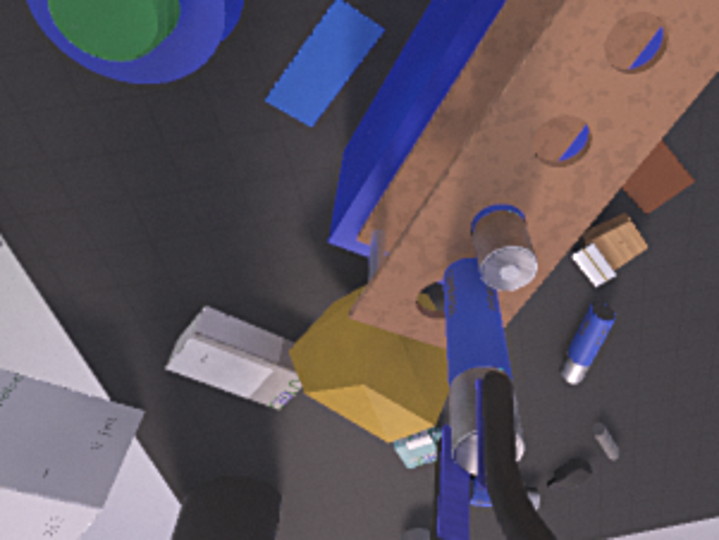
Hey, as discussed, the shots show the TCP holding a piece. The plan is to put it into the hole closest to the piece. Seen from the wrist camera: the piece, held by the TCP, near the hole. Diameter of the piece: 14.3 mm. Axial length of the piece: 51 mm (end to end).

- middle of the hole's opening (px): [442, 300]
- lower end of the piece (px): [468, 276]
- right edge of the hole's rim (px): [468, 296]
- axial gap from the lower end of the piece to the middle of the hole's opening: 0.10 cm
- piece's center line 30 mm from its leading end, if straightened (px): [483, 370]
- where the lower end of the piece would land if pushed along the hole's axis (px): [468, 274]

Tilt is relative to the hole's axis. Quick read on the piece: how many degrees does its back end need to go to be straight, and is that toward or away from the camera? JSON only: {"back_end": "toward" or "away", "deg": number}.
{"back_end": "away", "deg": 3}

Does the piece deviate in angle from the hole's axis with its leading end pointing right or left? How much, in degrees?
right, 2°

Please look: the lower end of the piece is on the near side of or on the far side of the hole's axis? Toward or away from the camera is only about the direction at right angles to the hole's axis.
near side
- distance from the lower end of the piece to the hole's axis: 1.18 cm
